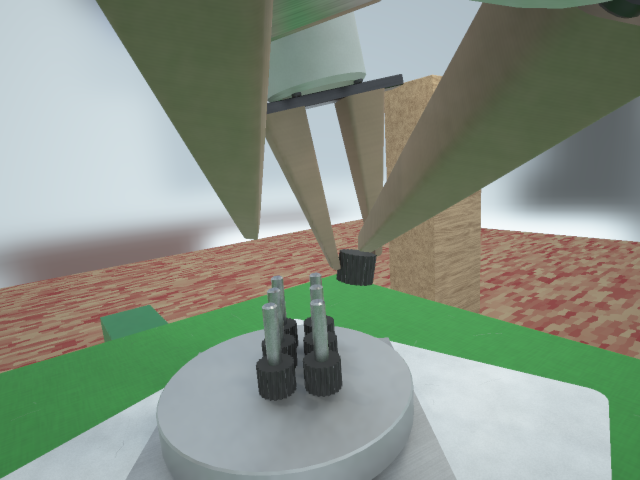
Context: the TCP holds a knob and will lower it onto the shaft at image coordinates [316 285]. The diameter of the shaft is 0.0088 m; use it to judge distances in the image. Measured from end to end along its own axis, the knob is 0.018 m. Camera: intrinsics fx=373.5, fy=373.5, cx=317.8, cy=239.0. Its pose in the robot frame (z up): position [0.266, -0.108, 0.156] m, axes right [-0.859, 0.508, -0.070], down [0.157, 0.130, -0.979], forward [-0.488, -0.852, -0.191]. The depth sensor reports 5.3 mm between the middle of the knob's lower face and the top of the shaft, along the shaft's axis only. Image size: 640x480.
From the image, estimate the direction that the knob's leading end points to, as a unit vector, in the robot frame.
[0.18, -0.05, -0.98]

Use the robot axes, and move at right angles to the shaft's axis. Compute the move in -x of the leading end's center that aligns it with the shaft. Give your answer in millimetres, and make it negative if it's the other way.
-15

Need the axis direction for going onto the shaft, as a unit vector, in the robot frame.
[0.00, 0.00, -1.00]

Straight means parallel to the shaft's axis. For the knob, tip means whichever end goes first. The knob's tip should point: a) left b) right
b

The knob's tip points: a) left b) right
a

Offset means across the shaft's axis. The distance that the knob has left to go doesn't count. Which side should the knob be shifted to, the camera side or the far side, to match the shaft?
The far side, 11 mm.

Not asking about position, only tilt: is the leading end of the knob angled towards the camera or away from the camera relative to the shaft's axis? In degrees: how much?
towards, 3.4 degrees

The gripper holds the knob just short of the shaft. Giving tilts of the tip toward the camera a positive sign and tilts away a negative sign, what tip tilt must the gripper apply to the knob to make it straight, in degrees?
-3.4°

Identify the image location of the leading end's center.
(354, 280)

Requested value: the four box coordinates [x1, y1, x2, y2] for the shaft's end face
[311, 284, 321, 287]

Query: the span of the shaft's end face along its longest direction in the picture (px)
10 px

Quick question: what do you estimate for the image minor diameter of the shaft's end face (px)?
3 px

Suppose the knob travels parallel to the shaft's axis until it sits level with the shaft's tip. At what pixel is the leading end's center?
(354, 289)
